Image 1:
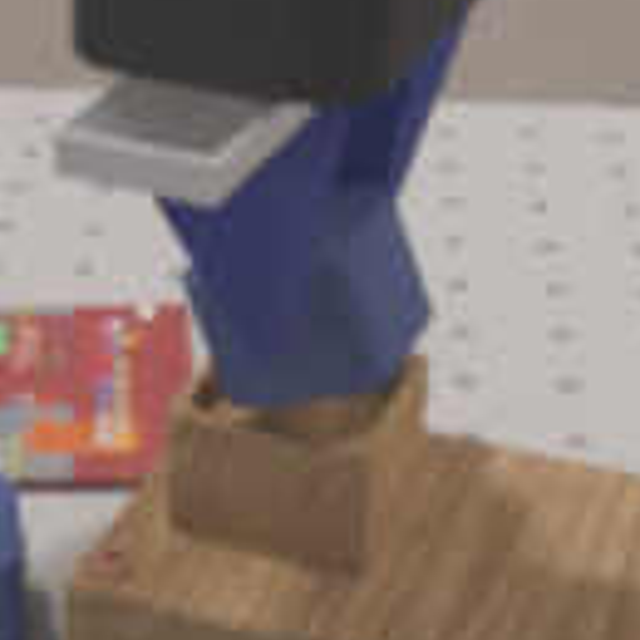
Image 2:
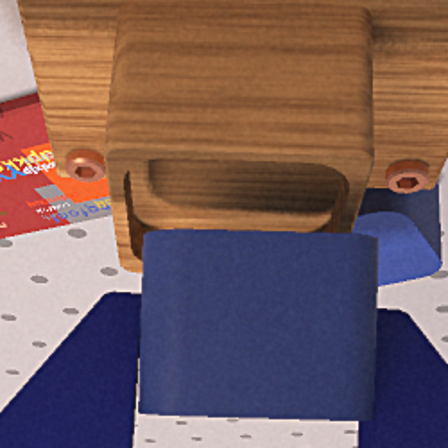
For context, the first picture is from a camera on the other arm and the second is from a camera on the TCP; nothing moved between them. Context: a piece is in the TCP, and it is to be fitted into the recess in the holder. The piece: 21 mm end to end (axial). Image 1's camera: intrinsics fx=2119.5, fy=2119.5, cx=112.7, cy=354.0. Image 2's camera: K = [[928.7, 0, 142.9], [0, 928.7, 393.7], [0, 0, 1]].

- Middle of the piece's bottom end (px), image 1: (331, 357)
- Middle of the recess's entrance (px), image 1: (301, 382)
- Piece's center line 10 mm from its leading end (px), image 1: (309, 297)
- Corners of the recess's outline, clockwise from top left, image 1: (247, 323), (417, 357), (360, 447), (180, 408)
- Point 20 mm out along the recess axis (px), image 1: (305, 263)
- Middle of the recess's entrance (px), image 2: (232, 221)
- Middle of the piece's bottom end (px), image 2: (253, 248)
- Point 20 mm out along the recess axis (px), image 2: (226, 362)
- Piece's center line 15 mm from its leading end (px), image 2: (249, 369)
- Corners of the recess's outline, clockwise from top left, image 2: (120, 156), (356, 164), (324, 275), (133, 267)
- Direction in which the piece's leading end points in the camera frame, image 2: [0.03, -1.00, -0.02]
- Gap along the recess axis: 6.8 mm
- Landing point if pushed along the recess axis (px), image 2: (254, 200)
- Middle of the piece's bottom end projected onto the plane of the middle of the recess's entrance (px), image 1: (329, 397)
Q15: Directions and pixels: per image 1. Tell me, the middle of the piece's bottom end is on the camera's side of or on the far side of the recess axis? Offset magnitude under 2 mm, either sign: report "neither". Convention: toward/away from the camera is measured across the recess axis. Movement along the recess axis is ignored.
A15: Camera's side
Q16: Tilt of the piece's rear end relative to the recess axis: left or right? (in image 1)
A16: Left
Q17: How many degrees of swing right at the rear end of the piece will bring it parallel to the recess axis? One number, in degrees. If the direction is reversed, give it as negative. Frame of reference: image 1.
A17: 20
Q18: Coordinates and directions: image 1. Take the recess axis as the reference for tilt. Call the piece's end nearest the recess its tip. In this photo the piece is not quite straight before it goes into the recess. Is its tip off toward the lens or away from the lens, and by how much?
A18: Toward the lens, 6°
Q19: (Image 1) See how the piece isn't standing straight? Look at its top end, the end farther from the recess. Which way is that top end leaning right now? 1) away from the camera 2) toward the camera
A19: 1
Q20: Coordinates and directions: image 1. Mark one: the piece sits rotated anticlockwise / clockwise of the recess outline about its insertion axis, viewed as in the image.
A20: clockwise
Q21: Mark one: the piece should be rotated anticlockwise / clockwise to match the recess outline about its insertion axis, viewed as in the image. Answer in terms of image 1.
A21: anticlockwise
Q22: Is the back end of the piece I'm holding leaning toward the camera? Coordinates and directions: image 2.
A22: No.
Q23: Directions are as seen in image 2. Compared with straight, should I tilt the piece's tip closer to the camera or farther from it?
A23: Farther from the camera.
